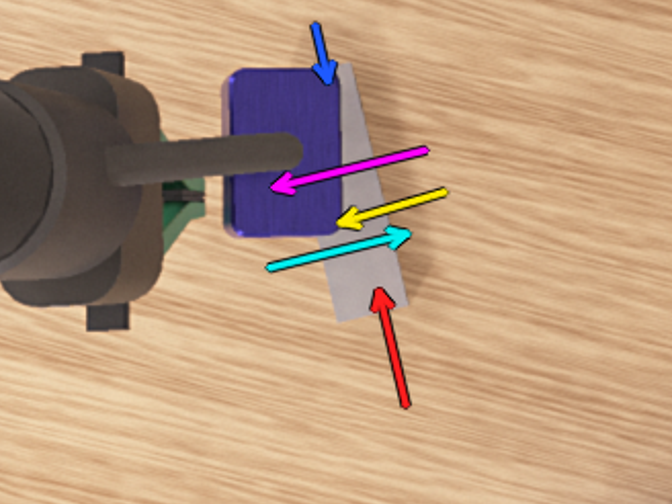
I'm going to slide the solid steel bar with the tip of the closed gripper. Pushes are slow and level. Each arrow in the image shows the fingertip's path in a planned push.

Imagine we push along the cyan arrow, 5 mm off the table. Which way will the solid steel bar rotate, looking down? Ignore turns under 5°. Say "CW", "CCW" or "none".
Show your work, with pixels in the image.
The push goes from [269, 267] to [406, 234].
In the image, it goes mostly right.
The center of mass is at [345, 192].
The push's line passes below the center of mass.
Pushing right, below the center of mass, turns it counterclockwise.
Answer: CCW
